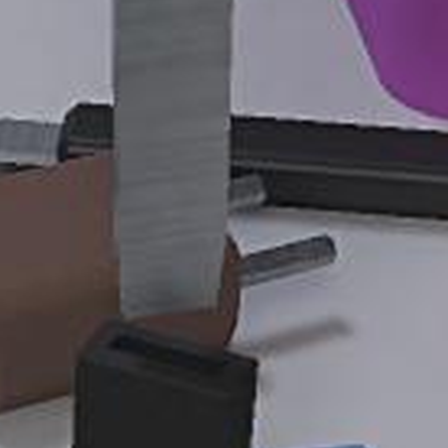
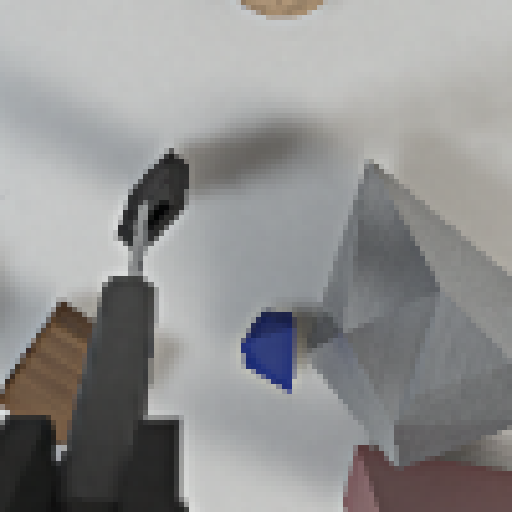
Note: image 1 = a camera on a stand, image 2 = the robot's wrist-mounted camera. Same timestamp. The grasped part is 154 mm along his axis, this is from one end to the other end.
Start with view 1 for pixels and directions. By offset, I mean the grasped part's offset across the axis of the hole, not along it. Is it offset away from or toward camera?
Away
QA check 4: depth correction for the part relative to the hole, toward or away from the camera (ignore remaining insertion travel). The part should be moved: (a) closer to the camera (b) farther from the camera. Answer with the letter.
a
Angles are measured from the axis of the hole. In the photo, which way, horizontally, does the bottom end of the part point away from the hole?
Right
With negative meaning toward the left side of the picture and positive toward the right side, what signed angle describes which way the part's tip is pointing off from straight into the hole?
+3°
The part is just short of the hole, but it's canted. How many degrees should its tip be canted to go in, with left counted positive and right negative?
+3°
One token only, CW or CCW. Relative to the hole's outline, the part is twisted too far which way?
CCW
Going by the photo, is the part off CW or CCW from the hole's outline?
It's off 38° CCW.
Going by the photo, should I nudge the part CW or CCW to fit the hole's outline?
Nudge it 38° CW.
